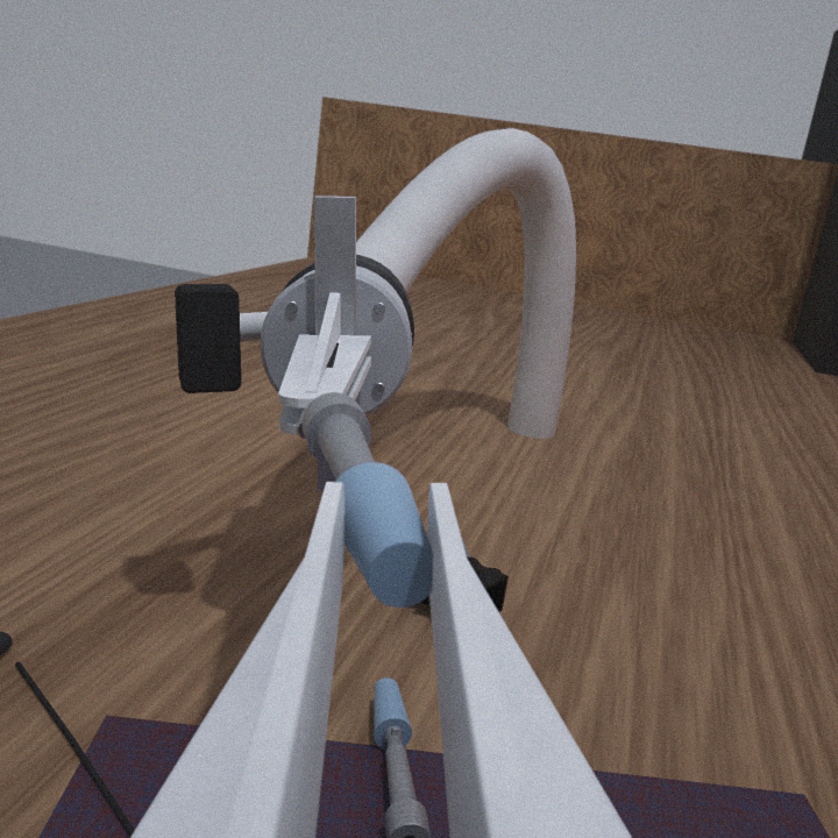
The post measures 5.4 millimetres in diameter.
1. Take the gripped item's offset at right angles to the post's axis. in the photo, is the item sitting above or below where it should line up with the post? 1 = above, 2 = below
1

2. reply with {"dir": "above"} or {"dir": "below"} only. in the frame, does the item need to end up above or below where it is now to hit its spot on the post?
{"dir": "below"}

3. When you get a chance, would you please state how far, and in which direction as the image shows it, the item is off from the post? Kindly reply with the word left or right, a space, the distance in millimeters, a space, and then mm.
right 8 mm

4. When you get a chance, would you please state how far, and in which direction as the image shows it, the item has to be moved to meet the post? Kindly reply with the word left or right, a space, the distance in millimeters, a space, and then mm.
left 8 mm

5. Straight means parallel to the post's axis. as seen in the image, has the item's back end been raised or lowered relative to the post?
it's been lowered.

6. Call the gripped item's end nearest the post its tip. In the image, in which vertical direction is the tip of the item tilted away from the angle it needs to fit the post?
Up

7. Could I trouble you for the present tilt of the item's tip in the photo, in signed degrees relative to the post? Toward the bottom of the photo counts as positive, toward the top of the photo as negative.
-2.2°

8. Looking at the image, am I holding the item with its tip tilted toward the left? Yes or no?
Yes

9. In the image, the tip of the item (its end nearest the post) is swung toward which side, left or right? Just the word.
left

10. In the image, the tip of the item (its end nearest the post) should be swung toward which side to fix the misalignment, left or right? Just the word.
right
